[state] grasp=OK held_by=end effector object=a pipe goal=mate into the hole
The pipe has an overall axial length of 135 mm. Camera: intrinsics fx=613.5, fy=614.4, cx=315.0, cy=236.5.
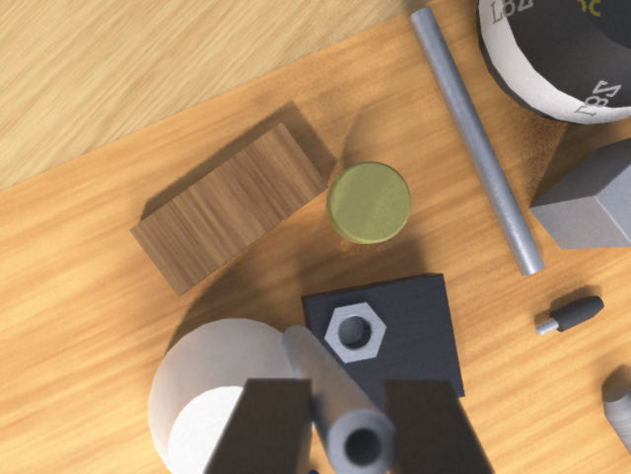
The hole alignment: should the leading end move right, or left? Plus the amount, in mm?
right, 28 mm

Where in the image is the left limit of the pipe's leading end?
(281, 340)

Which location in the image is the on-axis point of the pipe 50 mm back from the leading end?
(310, 361)

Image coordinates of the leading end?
(297, 340)

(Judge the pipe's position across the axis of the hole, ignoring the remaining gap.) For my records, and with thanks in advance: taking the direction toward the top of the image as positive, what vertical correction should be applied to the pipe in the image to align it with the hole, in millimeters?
-1 mm

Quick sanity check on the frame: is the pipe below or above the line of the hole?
Above

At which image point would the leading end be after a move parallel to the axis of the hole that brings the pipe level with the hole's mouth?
(291, 331)

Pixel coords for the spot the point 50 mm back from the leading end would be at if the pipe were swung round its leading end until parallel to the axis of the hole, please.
(310, 361)

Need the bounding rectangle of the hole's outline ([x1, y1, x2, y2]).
[339, 316, 371, 349]

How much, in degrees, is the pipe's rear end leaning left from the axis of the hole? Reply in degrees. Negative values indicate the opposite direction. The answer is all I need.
0

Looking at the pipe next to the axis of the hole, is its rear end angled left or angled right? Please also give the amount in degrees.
0°

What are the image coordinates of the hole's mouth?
(355, 332)
